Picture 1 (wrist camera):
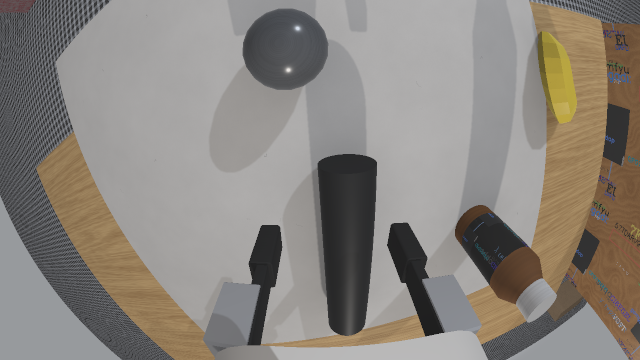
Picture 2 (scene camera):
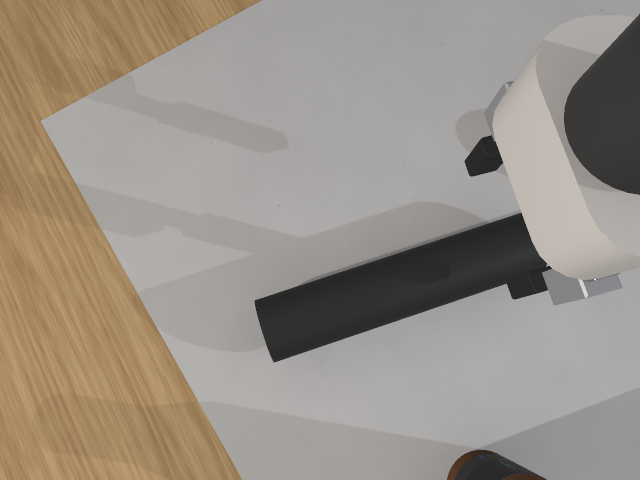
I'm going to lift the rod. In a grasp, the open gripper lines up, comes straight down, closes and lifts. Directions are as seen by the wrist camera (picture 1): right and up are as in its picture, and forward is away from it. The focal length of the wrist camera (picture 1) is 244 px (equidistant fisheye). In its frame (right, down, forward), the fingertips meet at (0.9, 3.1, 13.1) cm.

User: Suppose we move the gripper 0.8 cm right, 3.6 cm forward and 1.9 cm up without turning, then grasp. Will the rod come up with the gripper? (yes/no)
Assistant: yes

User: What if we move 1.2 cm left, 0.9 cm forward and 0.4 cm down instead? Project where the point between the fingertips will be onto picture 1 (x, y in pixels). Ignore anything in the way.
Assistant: (314, 240)

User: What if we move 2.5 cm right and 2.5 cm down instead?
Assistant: (377, 276)

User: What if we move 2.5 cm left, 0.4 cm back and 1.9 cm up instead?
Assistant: (288, 203)

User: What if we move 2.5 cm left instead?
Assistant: (290, 236)

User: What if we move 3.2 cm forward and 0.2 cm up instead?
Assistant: (332, 222)

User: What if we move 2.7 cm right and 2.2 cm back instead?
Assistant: (394, 245)
